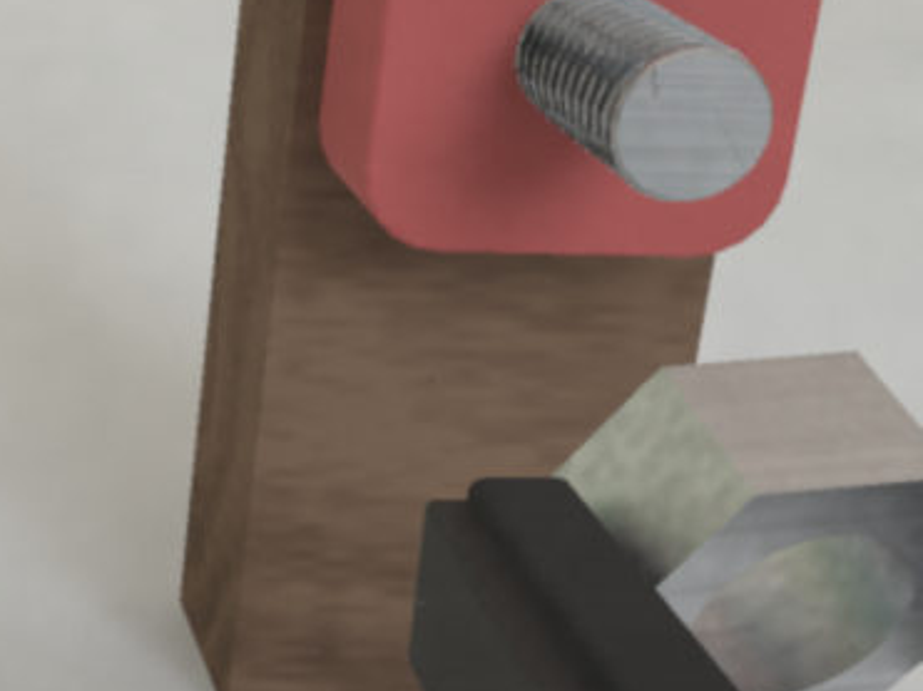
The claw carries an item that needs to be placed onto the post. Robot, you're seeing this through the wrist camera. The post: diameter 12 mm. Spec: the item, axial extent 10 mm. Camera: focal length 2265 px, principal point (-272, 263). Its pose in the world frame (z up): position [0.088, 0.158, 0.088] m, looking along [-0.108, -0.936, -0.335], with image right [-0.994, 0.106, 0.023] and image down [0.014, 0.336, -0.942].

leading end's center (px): (705, 487)
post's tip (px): (693, 126)
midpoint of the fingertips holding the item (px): (755, 584)
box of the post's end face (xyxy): [613, 49, 775, 202]
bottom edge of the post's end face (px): (682, 202)
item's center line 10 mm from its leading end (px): (797, 617)
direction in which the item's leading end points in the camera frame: [-0.15, -0.61, 0.78]
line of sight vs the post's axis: 28°
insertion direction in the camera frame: [0.00, -0.34, 0.94]
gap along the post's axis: 41.0 mm
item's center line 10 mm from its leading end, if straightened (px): (784, 569)
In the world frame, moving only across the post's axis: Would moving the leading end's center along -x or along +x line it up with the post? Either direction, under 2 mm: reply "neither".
-x
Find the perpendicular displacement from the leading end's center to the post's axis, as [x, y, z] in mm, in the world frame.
[-14.2, 1.5, 9.4]
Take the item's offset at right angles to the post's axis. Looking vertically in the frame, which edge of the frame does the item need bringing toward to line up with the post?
The top edge
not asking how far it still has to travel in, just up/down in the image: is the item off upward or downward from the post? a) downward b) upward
a
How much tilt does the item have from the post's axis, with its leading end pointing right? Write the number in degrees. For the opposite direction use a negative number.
-8
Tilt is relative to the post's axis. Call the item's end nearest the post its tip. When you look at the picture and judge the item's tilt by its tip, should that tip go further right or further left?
The tip should go further right.
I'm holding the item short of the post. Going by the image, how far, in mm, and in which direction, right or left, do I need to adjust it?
14.5 mm, right
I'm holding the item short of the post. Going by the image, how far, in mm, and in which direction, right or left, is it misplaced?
14.5 mm, left
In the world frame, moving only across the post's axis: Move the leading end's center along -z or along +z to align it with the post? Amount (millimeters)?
+z, 9.4 mm
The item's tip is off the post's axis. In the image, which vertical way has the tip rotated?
Up
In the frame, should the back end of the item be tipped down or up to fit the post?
up
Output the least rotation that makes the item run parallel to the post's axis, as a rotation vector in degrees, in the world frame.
[18, -2, -9]
